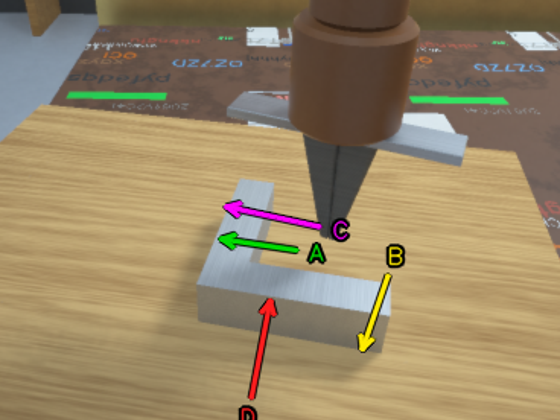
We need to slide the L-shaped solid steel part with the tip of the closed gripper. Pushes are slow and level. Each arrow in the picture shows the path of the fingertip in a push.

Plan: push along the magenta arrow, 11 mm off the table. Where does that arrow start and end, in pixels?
From [319, 226] to [227, 206]

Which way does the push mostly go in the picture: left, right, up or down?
left

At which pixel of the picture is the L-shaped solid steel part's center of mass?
[268, 269]

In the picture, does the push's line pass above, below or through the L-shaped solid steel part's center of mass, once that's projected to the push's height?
Above it

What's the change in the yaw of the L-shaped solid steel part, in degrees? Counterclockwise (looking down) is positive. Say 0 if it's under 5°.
25
